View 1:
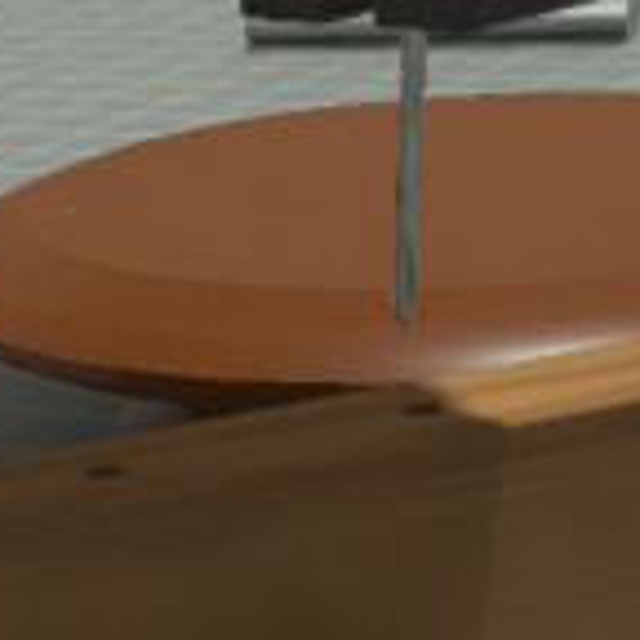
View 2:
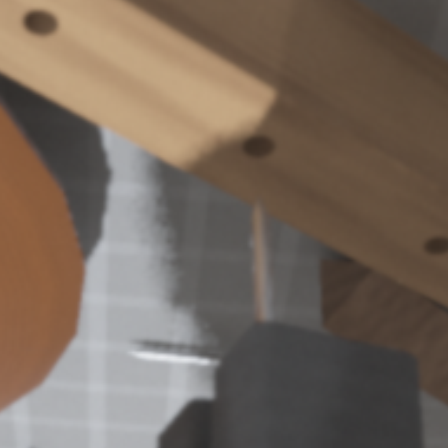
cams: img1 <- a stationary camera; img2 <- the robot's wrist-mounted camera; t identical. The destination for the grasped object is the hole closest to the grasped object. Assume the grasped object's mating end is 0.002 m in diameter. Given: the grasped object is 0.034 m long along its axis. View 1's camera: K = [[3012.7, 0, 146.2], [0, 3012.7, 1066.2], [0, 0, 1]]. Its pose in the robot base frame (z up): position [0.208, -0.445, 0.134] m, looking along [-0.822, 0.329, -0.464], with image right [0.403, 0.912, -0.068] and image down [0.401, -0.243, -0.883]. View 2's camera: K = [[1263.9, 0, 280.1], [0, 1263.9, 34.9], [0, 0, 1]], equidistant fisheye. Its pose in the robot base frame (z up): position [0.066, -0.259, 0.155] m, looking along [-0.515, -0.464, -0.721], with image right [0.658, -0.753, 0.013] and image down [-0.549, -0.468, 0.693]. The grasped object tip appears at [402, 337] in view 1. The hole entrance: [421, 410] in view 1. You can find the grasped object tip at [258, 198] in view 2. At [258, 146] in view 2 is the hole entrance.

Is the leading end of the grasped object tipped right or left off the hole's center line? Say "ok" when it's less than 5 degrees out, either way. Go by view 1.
ok
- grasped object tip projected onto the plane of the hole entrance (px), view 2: [258, 155]
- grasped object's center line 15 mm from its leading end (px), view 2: [264, 306]
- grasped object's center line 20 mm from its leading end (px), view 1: [412, 93]
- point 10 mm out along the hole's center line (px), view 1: [418, 291]
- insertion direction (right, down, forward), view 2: [-0.01, -0.69, 0.72]
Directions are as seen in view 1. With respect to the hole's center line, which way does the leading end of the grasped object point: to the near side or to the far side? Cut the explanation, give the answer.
far side
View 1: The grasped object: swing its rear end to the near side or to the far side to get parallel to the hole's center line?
far side
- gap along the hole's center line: 6.1 mm
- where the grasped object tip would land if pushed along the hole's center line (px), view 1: [405, 409]
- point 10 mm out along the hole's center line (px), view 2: [258, 218]
